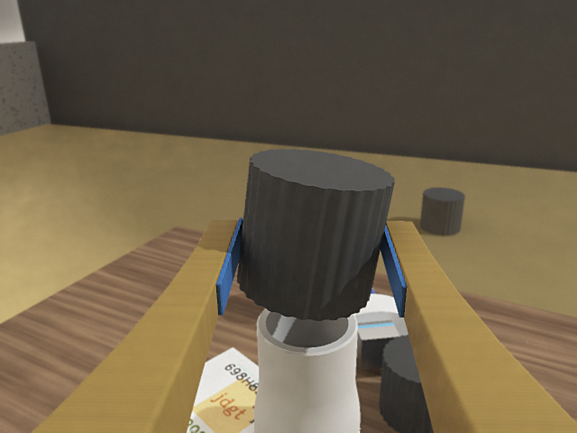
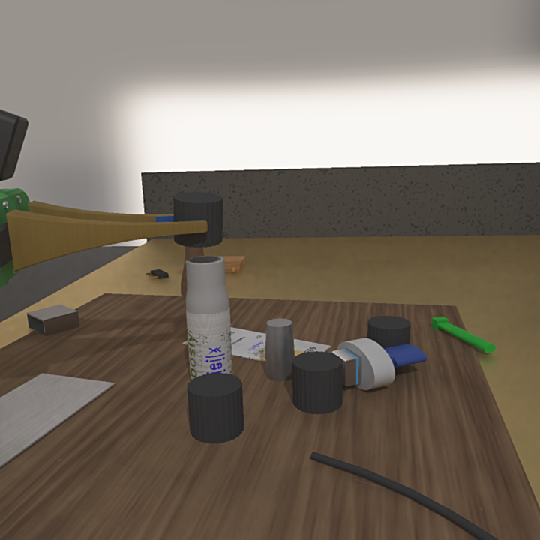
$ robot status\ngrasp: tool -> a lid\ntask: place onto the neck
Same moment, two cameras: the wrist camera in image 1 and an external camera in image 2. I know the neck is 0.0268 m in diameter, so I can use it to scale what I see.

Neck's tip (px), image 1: (307, 321)
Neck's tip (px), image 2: (205, 259)
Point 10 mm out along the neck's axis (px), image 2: (204, 245)
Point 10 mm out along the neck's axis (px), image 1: (307, 288)
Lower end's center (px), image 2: (198, 240)
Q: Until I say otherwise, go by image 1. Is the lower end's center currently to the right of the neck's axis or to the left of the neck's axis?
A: Left
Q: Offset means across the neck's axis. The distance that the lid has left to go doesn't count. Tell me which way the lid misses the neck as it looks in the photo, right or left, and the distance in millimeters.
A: Left, 1 millimeter
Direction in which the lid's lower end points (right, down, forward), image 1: [-0.14, 0.93, 0.34]
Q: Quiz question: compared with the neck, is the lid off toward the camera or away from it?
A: Toward it
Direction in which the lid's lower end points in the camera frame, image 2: [-0.05, 0.93, 0.35]
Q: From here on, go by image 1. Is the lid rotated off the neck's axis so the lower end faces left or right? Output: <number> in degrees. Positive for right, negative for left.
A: -8
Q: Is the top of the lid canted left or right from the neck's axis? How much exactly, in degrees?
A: 8° right
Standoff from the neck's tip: 14 mm
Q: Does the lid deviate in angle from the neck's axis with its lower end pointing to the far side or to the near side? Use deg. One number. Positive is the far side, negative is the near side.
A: -3
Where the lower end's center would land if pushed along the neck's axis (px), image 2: (199, 259)
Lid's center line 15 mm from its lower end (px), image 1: (312, 227)
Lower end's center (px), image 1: (303, 283)
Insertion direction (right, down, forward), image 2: [0.03, 0.97, 0.23]
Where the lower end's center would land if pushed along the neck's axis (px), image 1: (303, 329)
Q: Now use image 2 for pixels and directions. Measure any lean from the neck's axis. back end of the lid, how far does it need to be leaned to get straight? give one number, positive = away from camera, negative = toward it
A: +8°
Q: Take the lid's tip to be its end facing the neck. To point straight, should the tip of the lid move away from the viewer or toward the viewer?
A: toward
